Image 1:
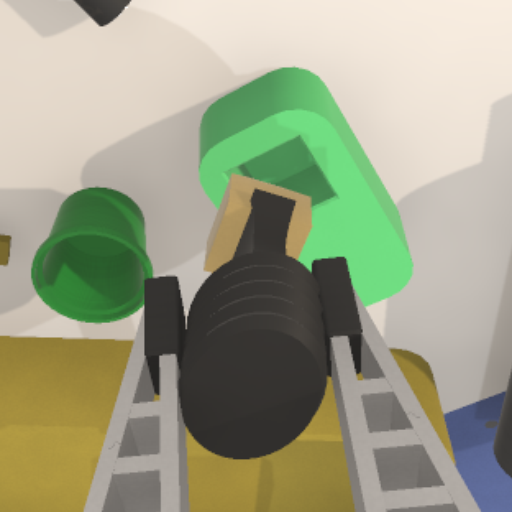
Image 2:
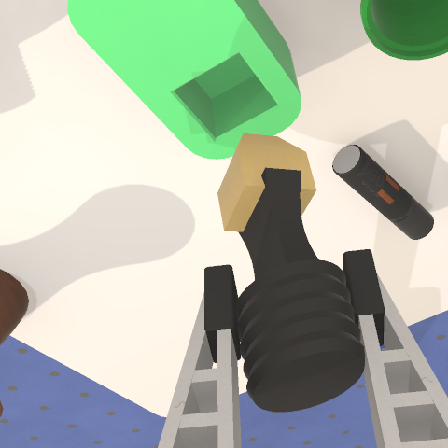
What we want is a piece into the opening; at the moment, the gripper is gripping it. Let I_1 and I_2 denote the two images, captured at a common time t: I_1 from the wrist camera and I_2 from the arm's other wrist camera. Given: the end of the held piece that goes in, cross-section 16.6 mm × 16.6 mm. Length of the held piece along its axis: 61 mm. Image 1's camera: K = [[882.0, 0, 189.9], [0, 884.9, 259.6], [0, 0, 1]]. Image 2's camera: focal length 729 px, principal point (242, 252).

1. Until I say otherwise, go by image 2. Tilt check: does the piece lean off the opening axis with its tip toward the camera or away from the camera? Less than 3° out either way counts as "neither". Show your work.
If it were straight, the piece would be seen about 43° from end-on
It's seen about 49° from end-on
Its rear end leans 49 - 43 = 6° away from the camera, so its tip points toward the camera
So: toward

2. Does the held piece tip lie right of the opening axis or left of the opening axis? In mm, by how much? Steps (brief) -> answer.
Tip at (255, 147), opening at (226, 99)
Gap along the axis ≈ 12.1 mm
Pushed straight in, it lands at (249, 114)
Its miss has a component of 20.8 px right
Scale that way ≈ 4.05 px/mm
Offset = 20.8 / 4.05 = 5.1 mm
So: right, 5.1 mm

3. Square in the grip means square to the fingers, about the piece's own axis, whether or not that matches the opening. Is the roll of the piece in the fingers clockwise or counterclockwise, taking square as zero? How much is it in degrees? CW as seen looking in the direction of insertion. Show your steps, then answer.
Across its tip, its midline runs from (238, 145) to (271, 148)
Square in the fingers, that would run from (237, 150) to (272, 143)
So it's rolled about 24° clockwise
So: clockwise, 24°

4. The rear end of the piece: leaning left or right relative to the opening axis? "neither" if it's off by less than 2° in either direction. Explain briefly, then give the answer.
Tip at (255, 147)
50 mm back along its center line: (296, 332)
If it were straight, that would be at (281, 320)
The difference has a component of 13.3 px right
At about 5.03 px/mm, that's 13.3 / 5.03 = 2.6 mm
Its rear end leans asin(2.6 / 50) = 3° that way, so its tip points left
So: right

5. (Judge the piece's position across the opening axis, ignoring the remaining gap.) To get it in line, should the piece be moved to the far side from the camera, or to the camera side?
To the camera side, 5.7 mm.
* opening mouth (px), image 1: (280, 185)
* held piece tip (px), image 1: (258, 199)
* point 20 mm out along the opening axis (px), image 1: (286, 241)
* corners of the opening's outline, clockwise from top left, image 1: (224, 174), (298, 137), (336, 197), (264, 230)
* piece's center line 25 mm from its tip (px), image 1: (255, 265)
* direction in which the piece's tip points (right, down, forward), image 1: [0.08, -0.56, 0.83]
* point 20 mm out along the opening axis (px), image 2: (234, 155)
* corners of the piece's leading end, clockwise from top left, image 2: (243, 133), (277, 136), (266, 160), (233, 157)
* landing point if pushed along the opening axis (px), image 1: (256, 167)

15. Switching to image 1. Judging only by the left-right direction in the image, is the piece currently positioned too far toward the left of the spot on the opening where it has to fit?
Yes

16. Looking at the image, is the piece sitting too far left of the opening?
Yes
